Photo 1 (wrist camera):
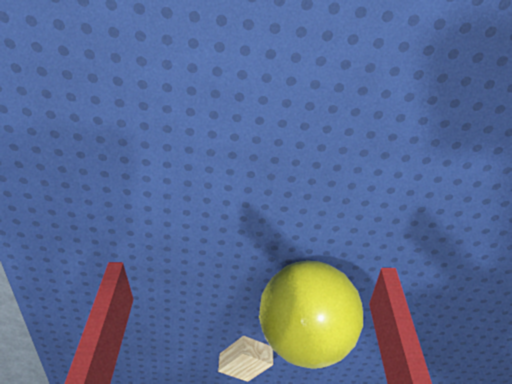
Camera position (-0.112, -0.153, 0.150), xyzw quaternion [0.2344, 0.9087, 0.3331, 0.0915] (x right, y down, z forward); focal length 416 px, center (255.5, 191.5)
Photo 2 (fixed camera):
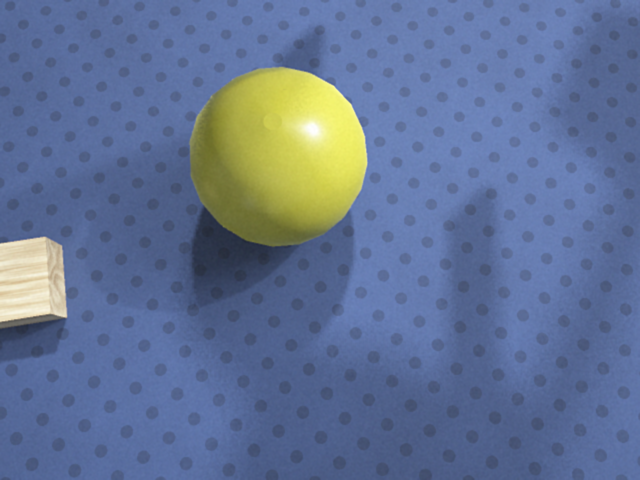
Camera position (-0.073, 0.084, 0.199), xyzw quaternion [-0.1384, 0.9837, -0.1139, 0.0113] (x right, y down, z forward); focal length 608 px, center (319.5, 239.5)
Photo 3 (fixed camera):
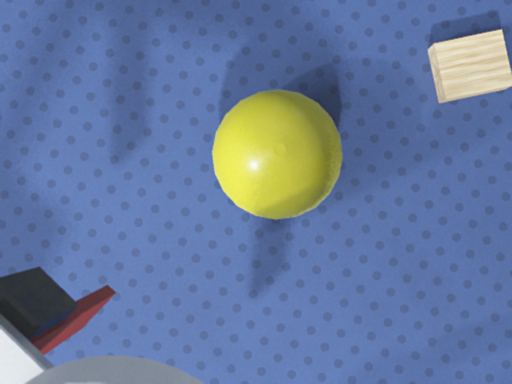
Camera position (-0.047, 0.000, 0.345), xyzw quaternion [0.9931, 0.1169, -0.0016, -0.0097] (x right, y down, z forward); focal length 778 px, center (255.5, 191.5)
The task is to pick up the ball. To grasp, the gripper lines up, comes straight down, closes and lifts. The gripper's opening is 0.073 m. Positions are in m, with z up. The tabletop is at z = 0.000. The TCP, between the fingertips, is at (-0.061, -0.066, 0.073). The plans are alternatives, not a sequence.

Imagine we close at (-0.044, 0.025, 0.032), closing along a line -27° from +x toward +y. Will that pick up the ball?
Yes.

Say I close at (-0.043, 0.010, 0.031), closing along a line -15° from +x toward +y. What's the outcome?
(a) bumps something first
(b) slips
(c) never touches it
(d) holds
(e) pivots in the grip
d
